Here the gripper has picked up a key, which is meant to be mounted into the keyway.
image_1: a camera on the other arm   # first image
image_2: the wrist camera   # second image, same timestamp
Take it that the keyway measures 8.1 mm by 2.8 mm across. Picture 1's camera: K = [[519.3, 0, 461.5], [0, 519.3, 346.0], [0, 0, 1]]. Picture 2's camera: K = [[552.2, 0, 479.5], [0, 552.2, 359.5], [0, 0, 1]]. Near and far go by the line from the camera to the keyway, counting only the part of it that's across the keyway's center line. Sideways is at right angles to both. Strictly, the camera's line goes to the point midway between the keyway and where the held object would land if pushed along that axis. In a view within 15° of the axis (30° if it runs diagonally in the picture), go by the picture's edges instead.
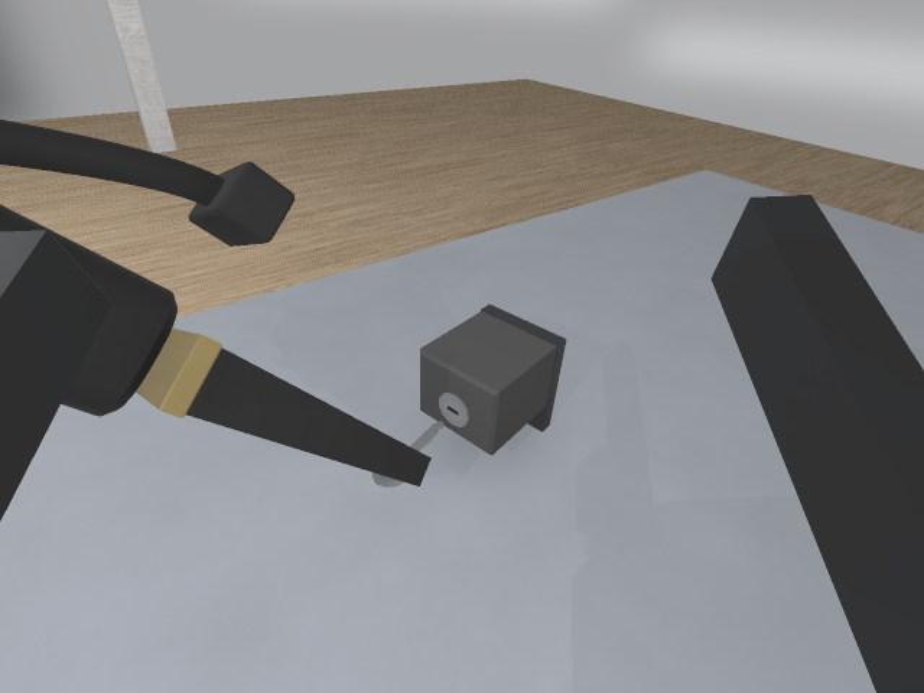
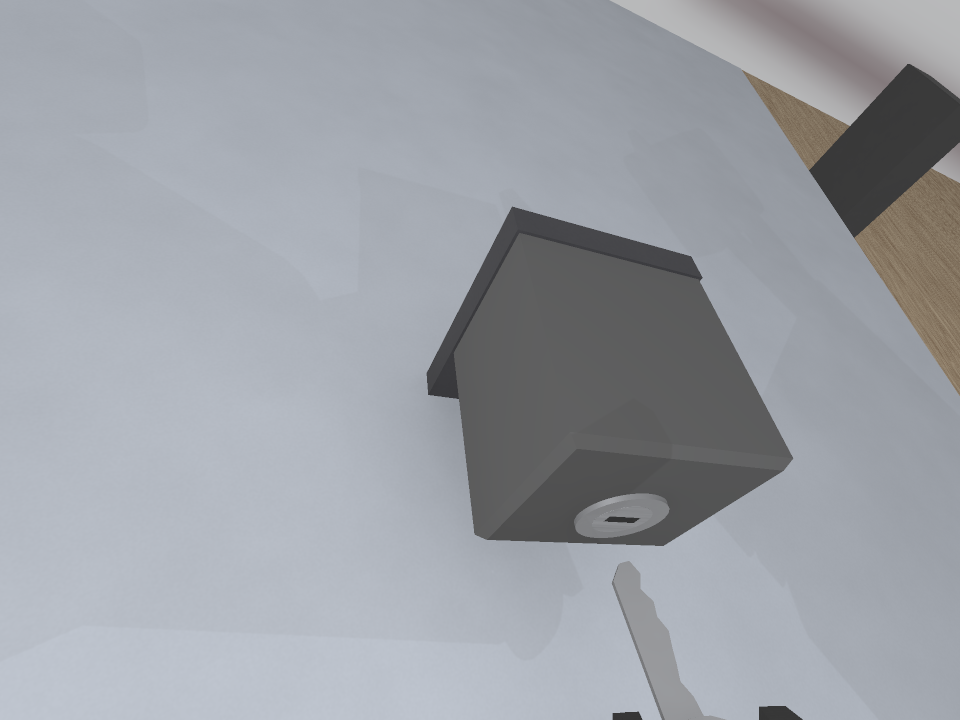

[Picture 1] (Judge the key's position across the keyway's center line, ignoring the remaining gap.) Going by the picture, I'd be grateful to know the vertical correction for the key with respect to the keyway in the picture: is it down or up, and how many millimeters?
Up, 1.7 mm
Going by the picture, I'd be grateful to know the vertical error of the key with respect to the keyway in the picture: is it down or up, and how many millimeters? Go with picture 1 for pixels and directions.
Down, 1.7 mm
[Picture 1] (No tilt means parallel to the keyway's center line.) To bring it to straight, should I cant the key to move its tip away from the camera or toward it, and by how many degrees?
Tip toward the camera, 4°
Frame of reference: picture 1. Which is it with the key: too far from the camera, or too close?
Too far from the camera, 2.8 mm.
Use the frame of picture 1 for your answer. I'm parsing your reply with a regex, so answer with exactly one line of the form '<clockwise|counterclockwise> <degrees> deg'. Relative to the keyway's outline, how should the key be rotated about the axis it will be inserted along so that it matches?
clockwise 23 deg
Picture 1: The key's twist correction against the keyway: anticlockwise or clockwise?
The twist correction is clockwise.
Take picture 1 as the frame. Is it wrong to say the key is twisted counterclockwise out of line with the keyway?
No
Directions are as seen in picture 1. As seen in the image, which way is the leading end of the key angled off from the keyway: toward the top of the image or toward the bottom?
top
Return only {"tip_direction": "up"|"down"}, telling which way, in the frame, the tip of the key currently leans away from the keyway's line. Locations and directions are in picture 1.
{"tip_direction": "up"}
